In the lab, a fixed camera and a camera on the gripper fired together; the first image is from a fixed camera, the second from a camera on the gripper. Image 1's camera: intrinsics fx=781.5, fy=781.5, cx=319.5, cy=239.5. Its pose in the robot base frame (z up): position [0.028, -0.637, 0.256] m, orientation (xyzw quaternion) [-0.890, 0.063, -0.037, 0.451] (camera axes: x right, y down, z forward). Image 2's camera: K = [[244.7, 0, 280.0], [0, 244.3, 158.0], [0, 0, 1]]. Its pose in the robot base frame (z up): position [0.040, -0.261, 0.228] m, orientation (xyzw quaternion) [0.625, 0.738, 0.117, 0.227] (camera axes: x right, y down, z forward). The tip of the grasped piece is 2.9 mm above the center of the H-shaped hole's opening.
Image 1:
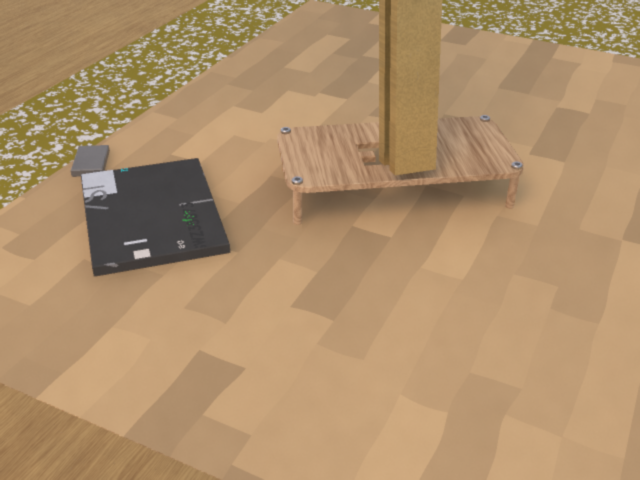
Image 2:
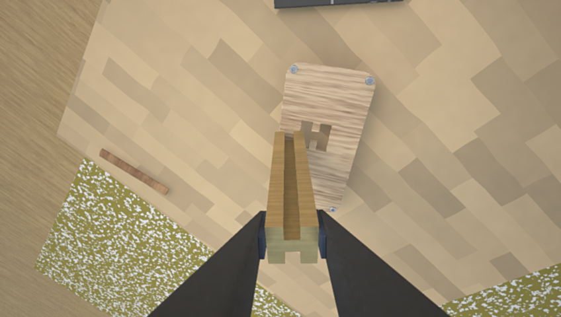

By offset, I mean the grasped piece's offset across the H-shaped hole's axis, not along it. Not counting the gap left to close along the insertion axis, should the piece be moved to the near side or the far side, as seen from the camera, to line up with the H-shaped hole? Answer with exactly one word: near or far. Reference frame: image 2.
near
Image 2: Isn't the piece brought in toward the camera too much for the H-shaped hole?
No
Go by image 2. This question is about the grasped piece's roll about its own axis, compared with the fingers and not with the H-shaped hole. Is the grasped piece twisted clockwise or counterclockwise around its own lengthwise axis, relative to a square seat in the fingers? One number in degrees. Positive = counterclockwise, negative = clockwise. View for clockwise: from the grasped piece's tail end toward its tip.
0
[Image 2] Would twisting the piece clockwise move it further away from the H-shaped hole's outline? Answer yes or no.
No
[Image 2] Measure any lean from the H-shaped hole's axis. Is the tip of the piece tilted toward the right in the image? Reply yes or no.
no
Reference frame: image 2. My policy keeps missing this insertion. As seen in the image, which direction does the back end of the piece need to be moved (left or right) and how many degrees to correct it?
Left, 10 degrees
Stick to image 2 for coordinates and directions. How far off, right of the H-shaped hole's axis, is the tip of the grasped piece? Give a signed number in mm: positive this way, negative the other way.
-19
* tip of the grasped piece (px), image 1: (406, 164)
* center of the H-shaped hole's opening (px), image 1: (381, 152)
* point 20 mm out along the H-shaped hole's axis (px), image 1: (384, 121)
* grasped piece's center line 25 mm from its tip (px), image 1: (407, 120)
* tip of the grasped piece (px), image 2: (289, 144)
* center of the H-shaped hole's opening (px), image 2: (314, 136)
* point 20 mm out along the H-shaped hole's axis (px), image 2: (312, 146)
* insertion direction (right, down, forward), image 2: [0.19, -0.46, 0.87]
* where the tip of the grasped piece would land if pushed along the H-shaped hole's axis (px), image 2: (289, 142)
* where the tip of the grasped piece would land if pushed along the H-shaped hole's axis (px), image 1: (406, 169)
